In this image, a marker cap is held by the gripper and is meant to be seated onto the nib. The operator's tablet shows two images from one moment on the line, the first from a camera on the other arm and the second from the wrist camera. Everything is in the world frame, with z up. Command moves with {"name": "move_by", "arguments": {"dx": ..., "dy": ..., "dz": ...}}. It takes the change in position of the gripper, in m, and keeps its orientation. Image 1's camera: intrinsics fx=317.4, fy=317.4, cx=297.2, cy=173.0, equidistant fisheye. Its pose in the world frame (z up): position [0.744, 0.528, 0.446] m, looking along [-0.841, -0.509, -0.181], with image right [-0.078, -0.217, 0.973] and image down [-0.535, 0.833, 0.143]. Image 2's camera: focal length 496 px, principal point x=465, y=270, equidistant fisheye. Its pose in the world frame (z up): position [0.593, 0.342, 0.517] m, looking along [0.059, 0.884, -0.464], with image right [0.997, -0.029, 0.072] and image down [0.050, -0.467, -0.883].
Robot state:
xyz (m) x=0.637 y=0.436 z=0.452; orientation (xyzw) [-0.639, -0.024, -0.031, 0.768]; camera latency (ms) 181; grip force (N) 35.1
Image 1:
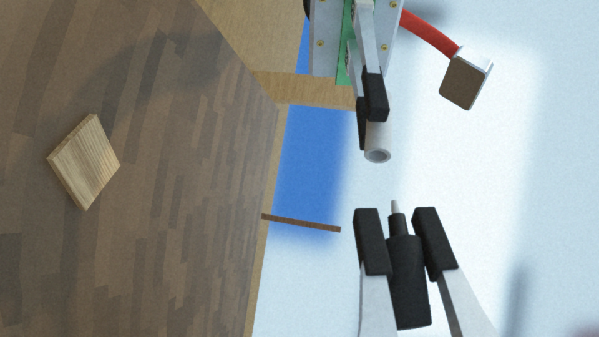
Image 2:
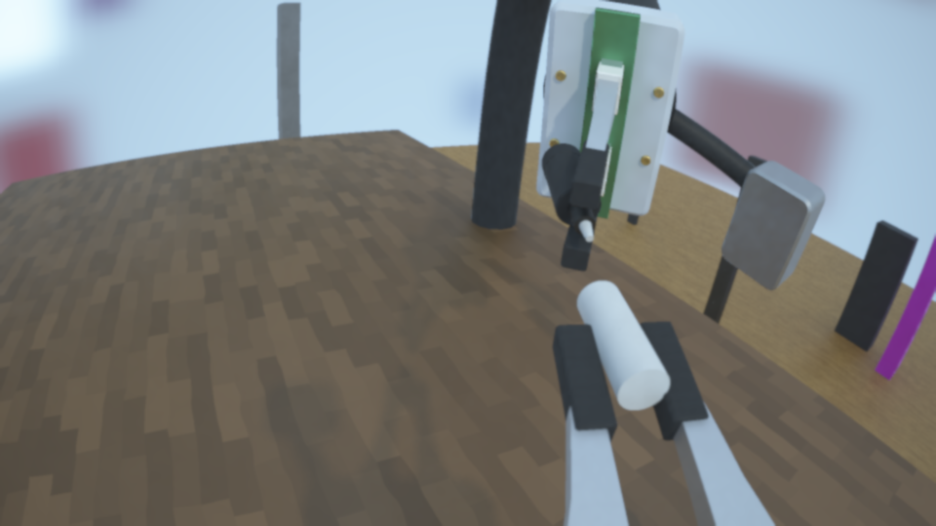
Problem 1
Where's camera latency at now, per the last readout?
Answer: 181 ms
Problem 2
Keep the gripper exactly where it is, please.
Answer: {"name": "move_by", "arguments": {"dx": 0.000, "dy": 0.000, "dz": 0.000}}
